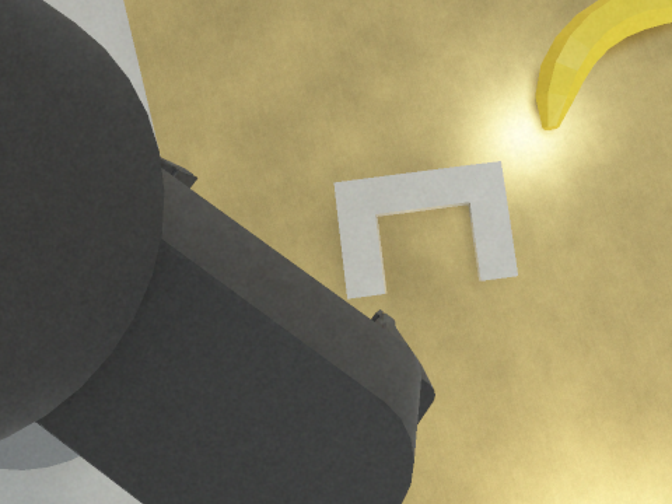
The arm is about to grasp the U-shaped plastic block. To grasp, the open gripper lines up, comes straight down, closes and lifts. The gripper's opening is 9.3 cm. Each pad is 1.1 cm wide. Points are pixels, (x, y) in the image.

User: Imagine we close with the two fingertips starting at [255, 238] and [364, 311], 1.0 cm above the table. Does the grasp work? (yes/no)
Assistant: no
